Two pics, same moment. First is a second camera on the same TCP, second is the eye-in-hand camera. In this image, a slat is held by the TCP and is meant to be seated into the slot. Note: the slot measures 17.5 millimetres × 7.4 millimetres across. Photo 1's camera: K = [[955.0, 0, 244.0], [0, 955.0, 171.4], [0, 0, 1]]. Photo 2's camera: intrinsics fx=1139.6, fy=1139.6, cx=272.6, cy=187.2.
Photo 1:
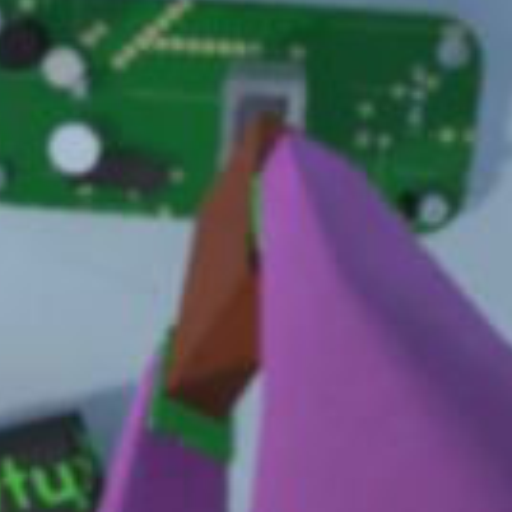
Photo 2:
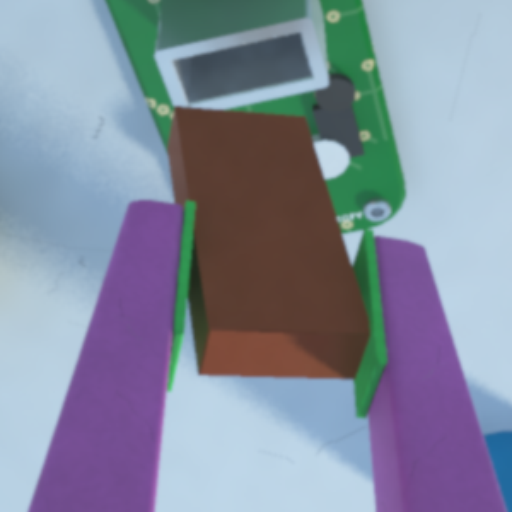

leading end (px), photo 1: [250, 171]
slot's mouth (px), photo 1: [260, 155]
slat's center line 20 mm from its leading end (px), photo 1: [243, 246]
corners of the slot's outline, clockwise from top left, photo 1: [238, 93], [290, 96], [281, 215], [231, 211]
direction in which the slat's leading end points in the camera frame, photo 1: [0.05, -0.42, 0.91]
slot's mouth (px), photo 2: [242, 69]
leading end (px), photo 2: [236, 131]
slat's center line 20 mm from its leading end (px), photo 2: [258, 231]
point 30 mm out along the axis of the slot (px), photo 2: [240, 217]
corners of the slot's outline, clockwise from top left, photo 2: [172, 61], [299, 33], [312, 77], [188, 104]
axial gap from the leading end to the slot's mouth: 12.2 mm
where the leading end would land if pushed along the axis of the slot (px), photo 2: [237, 77]
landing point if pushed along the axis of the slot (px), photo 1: [253, 147]

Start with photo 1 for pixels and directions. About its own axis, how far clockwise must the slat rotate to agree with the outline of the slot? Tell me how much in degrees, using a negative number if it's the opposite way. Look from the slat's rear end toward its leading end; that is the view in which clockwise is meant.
-25.8

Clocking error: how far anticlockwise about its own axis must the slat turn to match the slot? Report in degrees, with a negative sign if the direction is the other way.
25.8

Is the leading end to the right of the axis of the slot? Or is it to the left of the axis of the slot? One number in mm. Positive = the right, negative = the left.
-1.0

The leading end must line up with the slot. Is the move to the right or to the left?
right

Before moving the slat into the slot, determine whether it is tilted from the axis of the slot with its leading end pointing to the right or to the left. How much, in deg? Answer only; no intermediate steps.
0.1° right

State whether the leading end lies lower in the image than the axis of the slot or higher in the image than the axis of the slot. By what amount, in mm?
1.1 mm higher

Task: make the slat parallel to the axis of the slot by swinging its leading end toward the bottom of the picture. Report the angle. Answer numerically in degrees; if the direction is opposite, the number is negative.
8.5

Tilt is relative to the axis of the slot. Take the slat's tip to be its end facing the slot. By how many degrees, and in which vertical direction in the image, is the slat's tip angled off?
8.5° up
